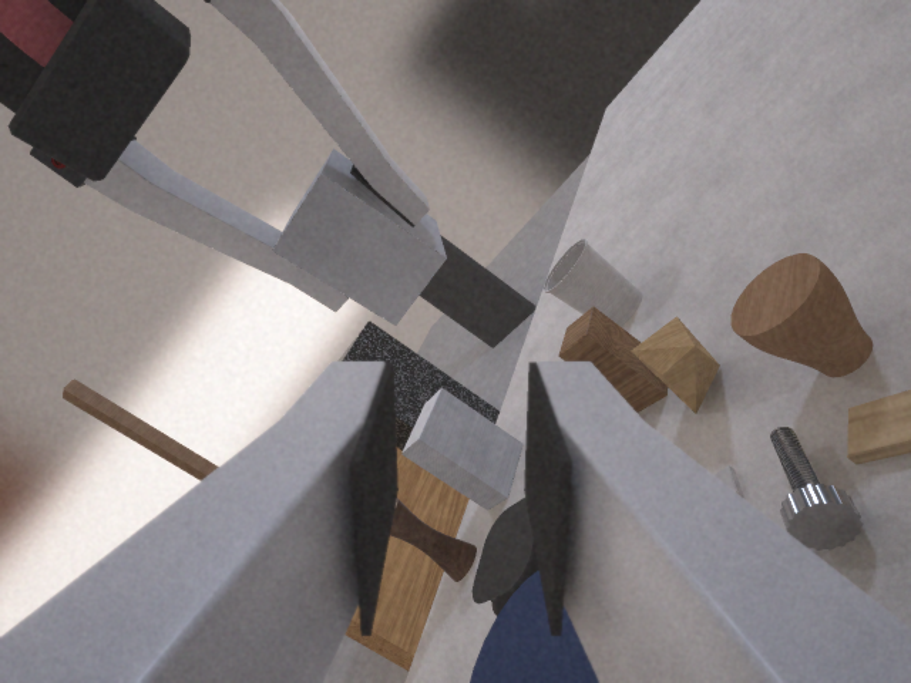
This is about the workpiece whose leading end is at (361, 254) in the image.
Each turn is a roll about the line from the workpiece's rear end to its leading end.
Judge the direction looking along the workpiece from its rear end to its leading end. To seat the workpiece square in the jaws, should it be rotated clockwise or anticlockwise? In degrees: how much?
anticlockwise, 7°
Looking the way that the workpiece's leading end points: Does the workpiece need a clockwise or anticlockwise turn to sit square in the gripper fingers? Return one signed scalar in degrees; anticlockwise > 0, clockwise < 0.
7
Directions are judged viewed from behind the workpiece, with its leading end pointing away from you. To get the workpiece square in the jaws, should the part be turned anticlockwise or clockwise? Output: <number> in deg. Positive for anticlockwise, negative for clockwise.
7
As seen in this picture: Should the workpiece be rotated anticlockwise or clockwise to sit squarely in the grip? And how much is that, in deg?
clockwise, 7°
